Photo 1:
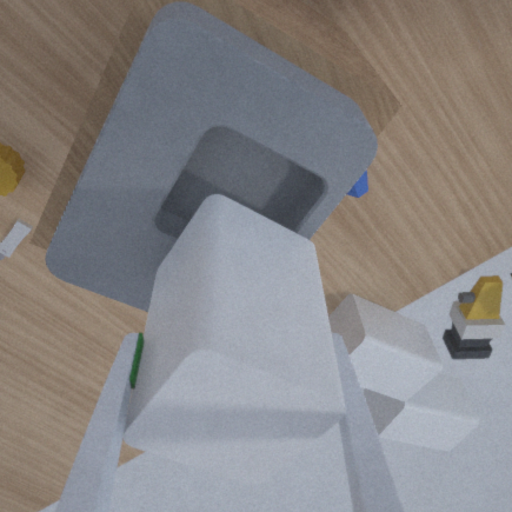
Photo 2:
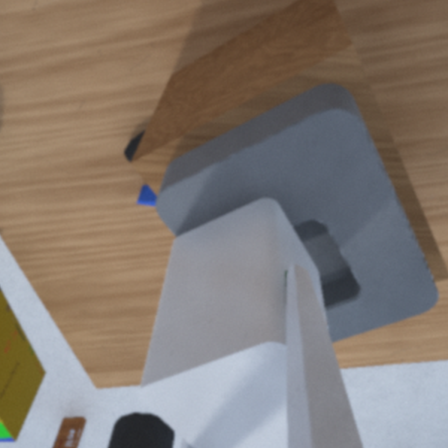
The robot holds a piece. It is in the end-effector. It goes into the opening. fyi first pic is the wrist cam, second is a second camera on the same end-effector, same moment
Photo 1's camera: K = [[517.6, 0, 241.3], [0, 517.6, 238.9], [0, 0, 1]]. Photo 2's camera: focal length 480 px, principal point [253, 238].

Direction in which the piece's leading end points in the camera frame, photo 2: [0.00, -0.59, 0.81]
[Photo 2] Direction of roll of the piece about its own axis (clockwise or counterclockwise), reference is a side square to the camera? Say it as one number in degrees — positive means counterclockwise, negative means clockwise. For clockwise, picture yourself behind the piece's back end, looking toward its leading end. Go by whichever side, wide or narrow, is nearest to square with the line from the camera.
29
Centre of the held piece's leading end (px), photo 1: [234, 262]
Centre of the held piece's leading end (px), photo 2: [247, 259]
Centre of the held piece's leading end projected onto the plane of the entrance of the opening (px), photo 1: [234, 257]
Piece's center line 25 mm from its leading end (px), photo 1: [233, 314]
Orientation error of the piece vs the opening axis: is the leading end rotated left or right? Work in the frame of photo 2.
Left
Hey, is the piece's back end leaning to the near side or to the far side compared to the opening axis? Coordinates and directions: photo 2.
Near side
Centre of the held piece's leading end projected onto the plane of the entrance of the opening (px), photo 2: [247, 255]
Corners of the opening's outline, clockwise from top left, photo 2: [214, 261], [319, 217], [364, 295], [268, 329]
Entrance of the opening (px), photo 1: [238, 206]
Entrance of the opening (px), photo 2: [291, 278]
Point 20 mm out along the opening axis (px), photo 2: [293, 318]
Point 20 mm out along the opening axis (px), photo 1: [241, 244]
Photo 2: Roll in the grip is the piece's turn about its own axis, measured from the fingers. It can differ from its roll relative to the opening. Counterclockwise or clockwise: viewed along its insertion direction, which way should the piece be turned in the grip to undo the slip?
It should be turned counterclockwise in the grip.
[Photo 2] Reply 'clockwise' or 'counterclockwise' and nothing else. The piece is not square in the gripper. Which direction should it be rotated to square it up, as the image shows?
counterclockwise
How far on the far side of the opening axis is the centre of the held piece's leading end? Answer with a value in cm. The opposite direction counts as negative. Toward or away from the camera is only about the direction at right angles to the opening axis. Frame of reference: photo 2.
-1.2
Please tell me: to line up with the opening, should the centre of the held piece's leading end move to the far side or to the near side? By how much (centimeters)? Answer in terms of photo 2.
1.2 cm to the far side
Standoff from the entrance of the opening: 0.3 cm
